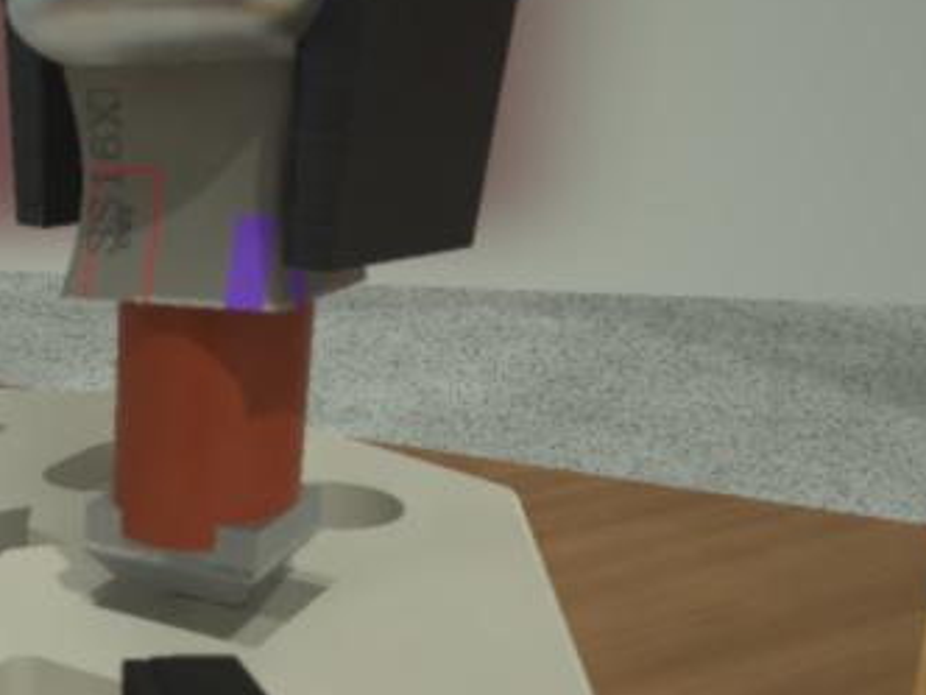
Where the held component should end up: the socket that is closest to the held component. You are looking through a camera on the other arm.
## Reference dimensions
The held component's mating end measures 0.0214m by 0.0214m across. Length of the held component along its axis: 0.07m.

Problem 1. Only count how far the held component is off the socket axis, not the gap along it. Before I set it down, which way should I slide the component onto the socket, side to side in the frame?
Right
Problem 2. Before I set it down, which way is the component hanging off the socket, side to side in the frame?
Left
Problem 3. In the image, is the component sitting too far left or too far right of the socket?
Left
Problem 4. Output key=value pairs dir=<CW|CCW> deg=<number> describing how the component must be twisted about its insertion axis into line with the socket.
dir=CW deg=4
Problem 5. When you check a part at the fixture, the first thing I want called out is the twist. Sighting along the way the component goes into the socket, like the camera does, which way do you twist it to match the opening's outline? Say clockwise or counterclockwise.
clockwise
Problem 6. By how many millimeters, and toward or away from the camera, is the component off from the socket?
1.6 mm toward the camera.
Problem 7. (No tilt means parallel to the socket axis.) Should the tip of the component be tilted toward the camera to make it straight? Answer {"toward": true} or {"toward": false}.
{"toward": false}
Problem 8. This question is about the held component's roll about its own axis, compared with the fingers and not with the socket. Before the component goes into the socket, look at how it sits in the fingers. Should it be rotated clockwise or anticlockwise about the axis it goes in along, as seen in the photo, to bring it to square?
It should be rotated clockwise.
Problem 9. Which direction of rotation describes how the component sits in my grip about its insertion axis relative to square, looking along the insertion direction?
Counterclockwise
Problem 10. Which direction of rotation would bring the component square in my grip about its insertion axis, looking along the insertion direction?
Clockwise
